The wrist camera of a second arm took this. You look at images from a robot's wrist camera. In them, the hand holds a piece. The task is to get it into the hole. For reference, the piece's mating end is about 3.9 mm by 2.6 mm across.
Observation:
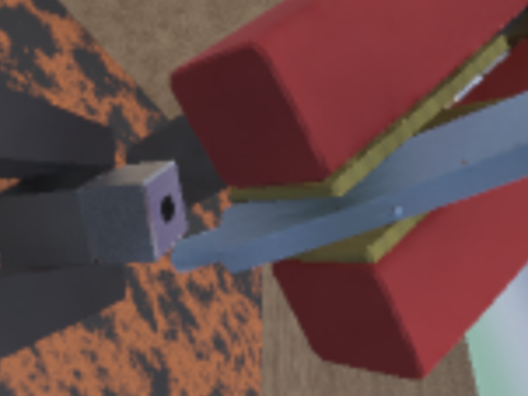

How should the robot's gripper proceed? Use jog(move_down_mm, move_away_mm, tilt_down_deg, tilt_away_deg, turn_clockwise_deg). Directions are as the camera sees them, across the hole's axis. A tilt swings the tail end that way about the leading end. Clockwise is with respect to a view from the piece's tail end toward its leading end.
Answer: jog(-5.7, 9.7, 13, 14, 30)
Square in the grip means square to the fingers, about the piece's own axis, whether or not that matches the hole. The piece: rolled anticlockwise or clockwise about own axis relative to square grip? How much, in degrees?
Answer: Can't tell exactly from this view: probably between 18.0° clockwise and 28.0° anticlockwise. A closer look or another angle would help.
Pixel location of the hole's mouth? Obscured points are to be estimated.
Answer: [168, 208]
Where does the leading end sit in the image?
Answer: [179, 257]
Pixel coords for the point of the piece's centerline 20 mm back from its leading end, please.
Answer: [338, 202]
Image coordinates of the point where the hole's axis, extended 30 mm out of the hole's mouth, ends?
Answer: [411, 187]
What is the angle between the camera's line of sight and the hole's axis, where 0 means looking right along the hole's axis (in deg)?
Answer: 67.3
